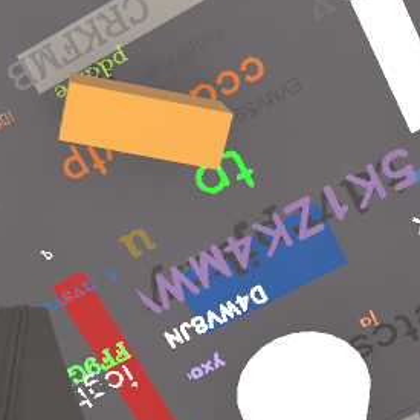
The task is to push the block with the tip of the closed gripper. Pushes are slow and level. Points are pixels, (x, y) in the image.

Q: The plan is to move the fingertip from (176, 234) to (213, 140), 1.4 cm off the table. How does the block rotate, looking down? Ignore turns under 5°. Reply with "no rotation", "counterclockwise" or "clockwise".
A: counterclockwise

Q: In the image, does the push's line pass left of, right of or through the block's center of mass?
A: Right of it

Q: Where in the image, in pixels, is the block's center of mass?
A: (142, 119)

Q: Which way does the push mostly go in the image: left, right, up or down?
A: up
